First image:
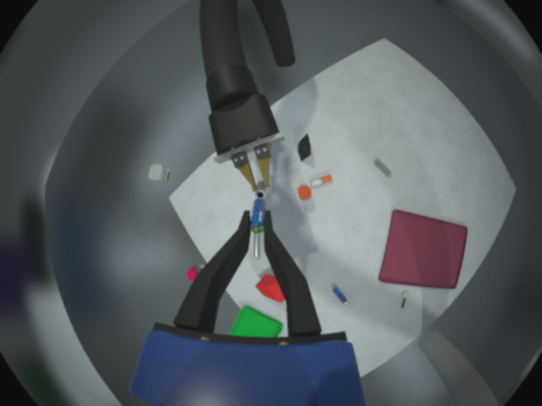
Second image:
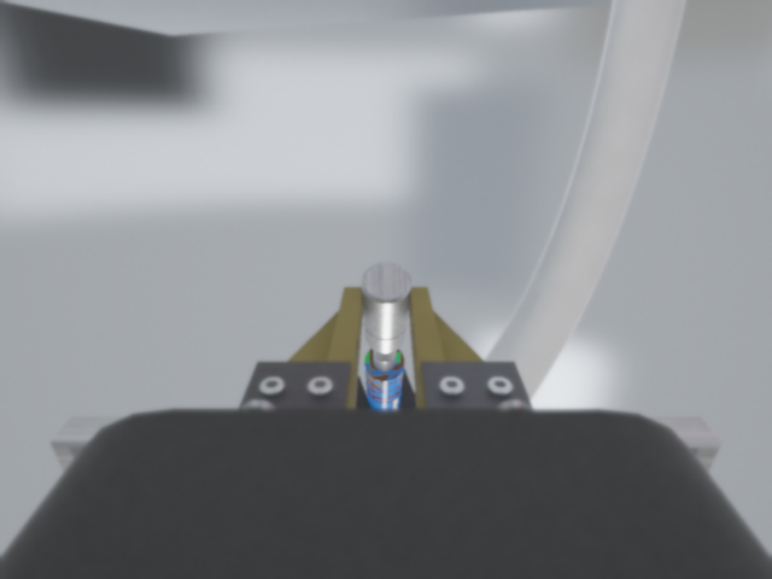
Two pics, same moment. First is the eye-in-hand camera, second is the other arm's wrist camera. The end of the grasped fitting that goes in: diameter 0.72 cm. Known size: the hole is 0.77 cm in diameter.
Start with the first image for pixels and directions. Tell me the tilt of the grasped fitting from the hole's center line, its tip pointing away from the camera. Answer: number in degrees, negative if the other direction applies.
0
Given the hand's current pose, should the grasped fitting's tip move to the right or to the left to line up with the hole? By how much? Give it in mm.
0.1 mm left
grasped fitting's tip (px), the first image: (259,200)
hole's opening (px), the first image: (260,194)
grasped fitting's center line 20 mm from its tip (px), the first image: (258,209)
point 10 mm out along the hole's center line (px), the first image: (259,199)
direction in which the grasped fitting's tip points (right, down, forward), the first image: [0.00, -0.48, 0.88]
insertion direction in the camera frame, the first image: [0.00, -0.48, 0.88]
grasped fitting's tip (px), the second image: (384,352)
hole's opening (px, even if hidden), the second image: (385,334)
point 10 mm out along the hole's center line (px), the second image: (384,349)
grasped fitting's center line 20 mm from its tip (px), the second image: (384,375)
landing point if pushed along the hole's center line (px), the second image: (385,334)
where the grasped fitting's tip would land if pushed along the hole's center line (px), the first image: (260,195)
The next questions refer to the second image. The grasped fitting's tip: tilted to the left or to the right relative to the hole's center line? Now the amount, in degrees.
0 deg
